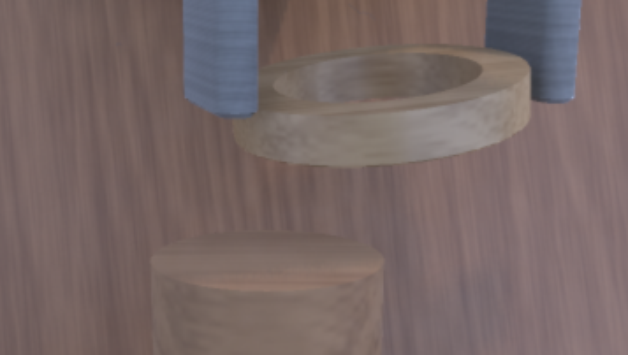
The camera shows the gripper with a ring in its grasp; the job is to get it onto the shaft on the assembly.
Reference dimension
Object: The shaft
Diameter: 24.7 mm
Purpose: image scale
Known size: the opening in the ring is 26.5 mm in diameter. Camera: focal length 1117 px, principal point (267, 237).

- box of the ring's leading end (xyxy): [235, 87, 529, 168]
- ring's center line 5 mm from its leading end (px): (377, 85)
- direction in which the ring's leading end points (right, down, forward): [0.10, 0.93, 0.35]
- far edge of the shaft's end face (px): (273, 230)

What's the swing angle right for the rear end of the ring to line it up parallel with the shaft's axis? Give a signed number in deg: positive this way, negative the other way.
+5

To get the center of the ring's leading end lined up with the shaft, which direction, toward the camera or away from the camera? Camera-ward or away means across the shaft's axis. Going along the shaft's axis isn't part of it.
toward
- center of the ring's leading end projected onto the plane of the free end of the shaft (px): (378, 199)
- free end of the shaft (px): (267, 257)
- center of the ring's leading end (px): (380, 123)

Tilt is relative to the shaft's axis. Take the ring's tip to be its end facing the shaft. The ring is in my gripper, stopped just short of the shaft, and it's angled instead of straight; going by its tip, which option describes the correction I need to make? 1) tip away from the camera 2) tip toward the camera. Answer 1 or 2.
2

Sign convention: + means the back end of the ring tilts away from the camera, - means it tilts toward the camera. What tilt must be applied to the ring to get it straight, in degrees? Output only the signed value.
+7
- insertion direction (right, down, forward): [0.00, 0.97, 0.24]
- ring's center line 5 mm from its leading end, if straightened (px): (381, 84)

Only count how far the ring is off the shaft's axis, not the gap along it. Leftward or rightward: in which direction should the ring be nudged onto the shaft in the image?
Leftward

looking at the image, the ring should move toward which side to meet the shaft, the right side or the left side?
the left side
